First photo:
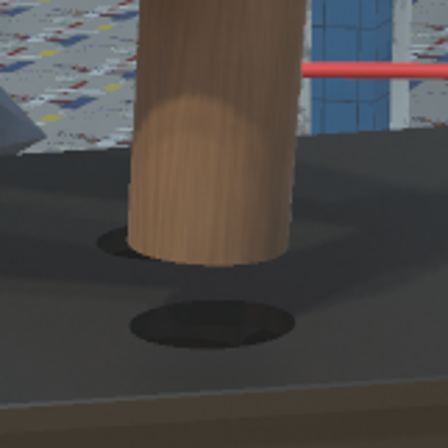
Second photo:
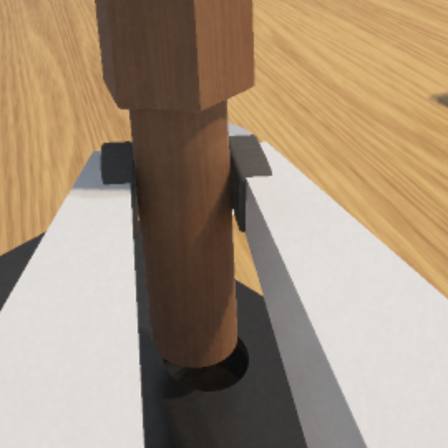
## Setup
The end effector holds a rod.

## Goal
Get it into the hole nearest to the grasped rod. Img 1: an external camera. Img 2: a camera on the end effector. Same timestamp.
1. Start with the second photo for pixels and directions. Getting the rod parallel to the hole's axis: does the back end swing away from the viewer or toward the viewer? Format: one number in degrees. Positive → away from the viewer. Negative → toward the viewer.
-3

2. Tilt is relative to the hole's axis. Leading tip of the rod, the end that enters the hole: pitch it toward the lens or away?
Away

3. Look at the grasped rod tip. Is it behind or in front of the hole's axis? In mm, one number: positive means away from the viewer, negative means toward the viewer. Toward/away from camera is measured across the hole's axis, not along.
-3

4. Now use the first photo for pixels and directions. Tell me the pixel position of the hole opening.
(212, 323)

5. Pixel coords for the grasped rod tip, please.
(207, 243)

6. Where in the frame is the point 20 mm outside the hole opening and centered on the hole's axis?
(211, 174)

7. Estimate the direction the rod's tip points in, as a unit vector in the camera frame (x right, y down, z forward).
[-0.01, 0.91, 0.42]

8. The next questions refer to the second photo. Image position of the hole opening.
(205, 354)

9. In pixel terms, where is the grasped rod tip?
(193, 334)

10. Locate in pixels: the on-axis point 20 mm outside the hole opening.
(205, 292)

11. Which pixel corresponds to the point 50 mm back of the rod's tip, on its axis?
(180, 150)

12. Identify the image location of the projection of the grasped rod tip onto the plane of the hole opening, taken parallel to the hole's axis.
(194, 364)

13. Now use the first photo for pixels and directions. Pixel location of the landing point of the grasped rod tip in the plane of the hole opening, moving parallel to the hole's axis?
(207, 314)

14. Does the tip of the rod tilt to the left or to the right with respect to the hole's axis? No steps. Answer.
left

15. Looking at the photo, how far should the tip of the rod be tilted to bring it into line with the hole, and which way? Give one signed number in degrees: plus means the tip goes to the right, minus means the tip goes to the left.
4°
